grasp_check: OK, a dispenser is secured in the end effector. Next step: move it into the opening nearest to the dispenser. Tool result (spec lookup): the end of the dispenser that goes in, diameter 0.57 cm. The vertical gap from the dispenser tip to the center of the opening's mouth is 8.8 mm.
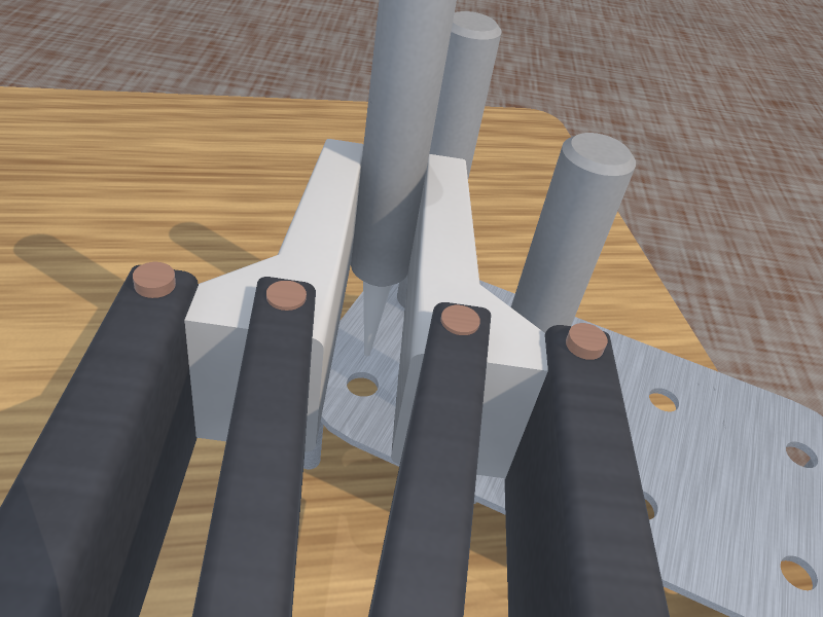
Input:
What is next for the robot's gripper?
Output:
It's lined up and straight, so push it straight in.
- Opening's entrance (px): [362, 384]
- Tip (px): [367, 354]
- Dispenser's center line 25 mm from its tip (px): [381, 256]
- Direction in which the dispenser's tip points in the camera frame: [-0.14, 0.73, 0.67]
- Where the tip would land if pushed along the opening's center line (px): [363, 383]
